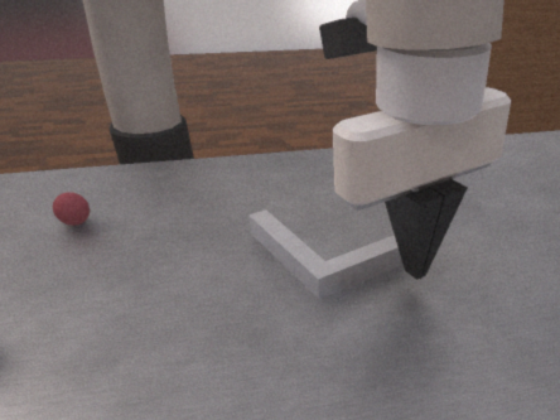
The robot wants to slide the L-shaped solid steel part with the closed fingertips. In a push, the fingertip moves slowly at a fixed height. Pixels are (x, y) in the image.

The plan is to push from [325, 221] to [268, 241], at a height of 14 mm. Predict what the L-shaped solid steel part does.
It slides, and turns counterclockwise by about 20° (seen from above).
